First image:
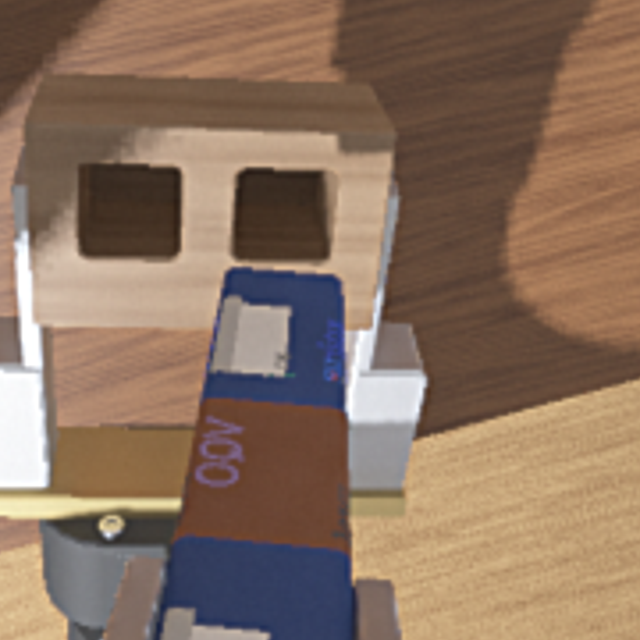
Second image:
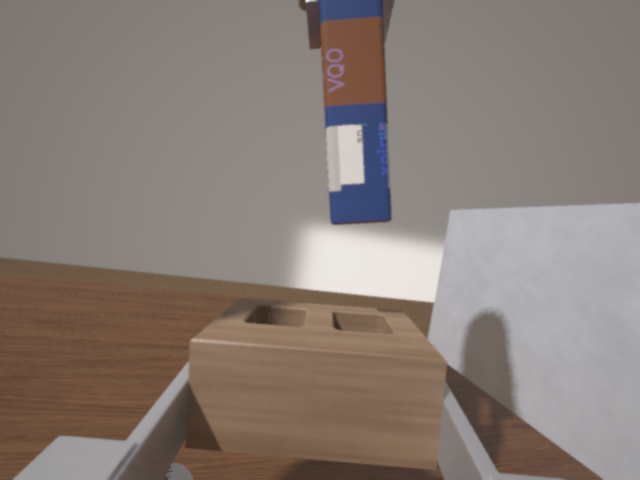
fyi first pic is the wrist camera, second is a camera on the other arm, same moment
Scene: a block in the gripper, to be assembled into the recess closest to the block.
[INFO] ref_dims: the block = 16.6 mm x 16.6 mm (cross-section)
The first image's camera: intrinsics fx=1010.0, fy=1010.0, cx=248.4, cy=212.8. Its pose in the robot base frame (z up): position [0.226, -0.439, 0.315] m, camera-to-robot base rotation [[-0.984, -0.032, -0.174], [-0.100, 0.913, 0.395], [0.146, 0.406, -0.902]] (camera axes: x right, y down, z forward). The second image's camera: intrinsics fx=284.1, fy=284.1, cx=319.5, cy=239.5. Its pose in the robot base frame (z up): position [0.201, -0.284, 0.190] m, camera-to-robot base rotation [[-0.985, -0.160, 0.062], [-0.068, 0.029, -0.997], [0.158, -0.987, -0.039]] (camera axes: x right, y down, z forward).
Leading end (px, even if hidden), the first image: (280, 319)
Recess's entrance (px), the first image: (285, 217)
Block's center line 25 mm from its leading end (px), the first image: (271, 428)
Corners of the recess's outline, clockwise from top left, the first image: (236, 168), (341, 171), (331, 263), (231, 261)
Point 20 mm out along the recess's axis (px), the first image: (297, 274)
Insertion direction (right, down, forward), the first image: [-0.06, -0.42, 0.90]
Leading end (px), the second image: (358, 223)
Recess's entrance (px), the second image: (361, 321)
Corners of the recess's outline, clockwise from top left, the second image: (332, 310), (383, 314), (395, 334), (334, 329)
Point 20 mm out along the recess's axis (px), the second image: (366, 257)
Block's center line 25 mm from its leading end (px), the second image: (354, 137)
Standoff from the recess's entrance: 3.01 cm
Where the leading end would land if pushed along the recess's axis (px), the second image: (350, 322)
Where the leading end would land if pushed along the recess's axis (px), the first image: (265, 226)
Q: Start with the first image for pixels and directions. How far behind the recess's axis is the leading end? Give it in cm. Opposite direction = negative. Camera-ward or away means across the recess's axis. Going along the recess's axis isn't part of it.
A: +0.11
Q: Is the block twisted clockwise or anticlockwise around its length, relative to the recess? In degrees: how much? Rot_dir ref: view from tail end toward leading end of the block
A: 0°
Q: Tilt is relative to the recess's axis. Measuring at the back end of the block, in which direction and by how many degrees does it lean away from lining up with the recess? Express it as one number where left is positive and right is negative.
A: +7°
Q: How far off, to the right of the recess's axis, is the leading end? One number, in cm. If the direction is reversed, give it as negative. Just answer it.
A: -0.37
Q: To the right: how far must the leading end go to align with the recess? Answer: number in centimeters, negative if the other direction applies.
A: +0.37
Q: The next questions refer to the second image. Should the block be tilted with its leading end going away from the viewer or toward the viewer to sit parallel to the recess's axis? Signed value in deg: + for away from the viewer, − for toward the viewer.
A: -1
